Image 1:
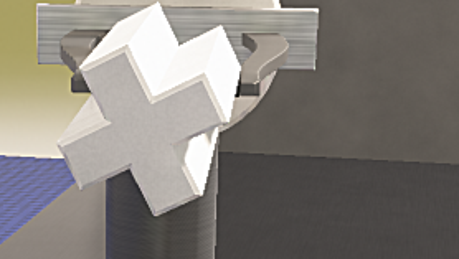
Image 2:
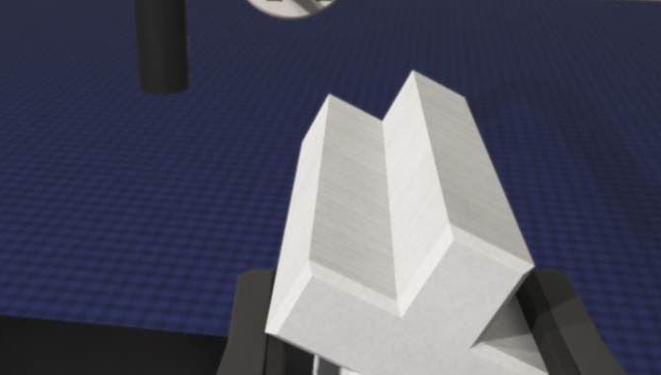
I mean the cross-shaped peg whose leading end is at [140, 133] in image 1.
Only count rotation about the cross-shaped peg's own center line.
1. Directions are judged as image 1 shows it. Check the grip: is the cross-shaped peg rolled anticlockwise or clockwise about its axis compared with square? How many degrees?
anticlockwise, 27°

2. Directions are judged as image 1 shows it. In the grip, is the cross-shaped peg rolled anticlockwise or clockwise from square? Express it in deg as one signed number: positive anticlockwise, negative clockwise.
27
